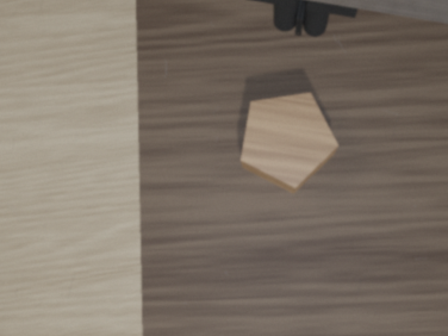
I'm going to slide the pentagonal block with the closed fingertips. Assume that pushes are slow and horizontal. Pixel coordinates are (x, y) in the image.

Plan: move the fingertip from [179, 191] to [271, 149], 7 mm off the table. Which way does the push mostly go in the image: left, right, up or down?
right

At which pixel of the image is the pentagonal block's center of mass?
[286, 141]

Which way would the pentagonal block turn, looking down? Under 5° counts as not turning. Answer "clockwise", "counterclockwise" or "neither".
neither
